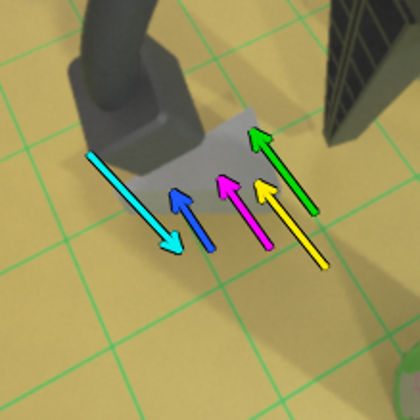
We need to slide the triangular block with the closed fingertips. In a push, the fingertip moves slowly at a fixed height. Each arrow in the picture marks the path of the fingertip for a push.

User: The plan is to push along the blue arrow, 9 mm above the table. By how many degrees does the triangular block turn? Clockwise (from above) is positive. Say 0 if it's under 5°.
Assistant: 33

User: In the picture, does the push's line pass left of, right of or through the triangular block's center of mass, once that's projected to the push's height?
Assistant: Left of it

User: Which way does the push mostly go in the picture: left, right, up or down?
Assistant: up

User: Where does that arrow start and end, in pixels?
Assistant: From (211, 249) to (173, 193)
